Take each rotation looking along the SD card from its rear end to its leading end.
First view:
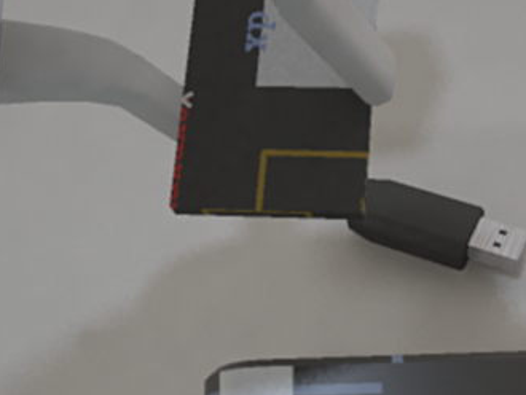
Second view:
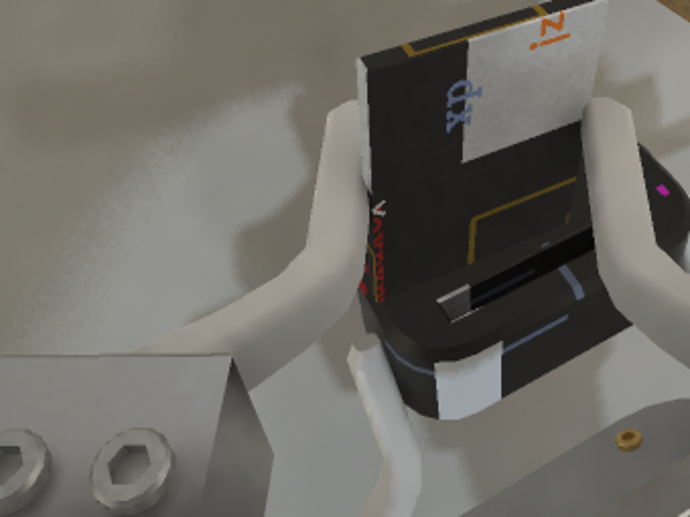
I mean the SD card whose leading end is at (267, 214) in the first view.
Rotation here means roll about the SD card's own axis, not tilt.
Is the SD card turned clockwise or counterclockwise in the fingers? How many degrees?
29 degrees counterclockwise
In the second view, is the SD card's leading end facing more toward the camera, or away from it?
Away
